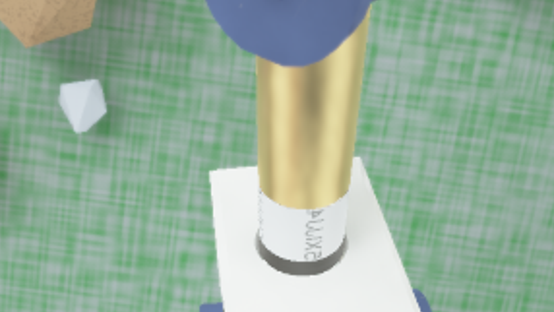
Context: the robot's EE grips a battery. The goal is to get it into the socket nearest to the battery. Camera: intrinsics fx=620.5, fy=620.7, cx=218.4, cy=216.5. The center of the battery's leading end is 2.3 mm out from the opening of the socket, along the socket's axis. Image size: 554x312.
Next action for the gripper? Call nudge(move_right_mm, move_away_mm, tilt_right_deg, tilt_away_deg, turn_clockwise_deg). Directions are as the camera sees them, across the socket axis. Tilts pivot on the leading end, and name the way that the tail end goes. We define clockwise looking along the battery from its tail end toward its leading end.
nudge(0.0, 0.0, 0, 0, 0)
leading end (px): (301, 231)
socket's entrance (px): (300, 241)
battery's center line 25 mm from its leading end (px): (307, 107)
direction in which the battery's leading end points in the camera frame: [0.06, 0.72, 0.69]
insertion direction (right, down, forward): [0.06, 0.72, 0.69]
